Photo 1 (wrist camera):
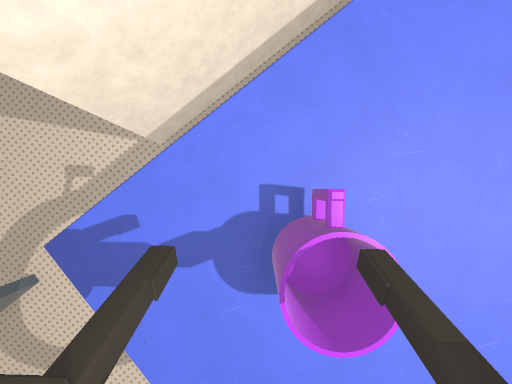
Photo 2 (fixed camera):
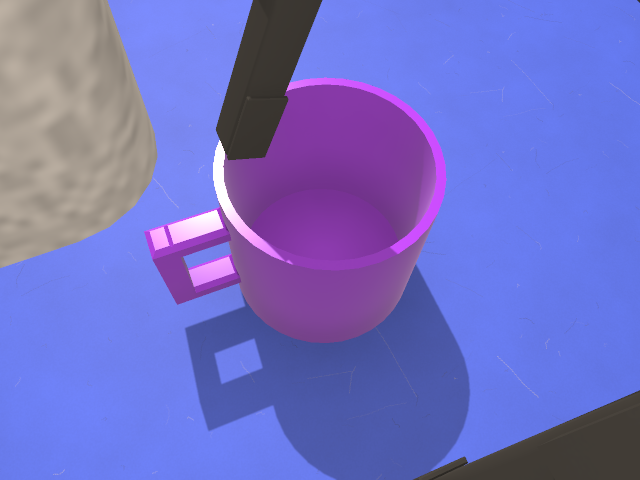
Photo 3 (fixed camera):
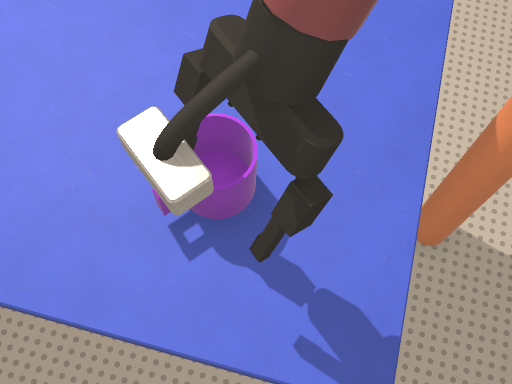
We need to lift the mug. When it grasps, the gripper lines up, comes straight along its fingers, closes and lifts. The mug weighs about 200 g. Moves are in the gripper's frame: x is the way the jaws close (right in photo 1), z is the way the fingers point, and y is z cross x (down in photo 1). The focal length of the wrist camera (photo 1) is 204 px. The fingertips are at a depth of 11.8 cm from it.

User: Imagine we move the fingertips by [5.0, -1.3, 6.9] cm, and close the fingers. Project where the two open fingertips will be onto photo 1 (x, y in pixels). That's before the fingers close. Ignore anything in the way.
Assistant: [262, 193] and [383, 194]

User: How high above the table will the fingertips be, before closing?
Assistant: 3.1 cm

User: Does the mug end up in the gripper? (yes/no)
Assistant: yes

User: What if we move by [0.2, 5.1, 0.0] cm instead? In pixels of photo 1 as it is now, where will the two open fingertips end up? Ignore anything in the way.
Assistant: [189, 317] and [346, 320]

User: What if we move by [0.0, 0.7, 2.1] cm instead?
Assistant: [189, 243] and [342, 245]
